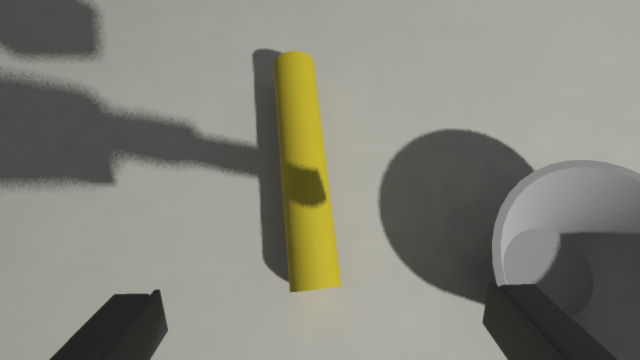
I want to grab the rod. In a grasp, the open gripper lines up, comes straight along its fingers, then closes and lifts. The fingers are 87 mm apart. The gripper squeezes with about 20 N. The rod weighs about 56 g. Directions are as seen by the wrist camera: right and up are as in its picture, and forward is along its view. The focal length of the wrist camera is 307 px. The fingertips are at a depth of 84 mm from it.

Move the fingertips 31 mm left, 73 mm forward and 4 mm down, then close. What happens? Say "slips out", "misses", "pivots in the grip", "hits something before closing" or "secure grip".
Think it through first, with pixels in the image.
Open fingertips: (176, 256) and (346, 252)
Their height above the table: 8 mm
Way in: clear.
The fingers overlap it by 23 mm from their tips.
Width at the pads: 24 mm
Once gripped, the pads press on it head-on.
Weight: about 56 g
Center of mass: (303, 163)
The pads can hold that.
Answer: secure grip
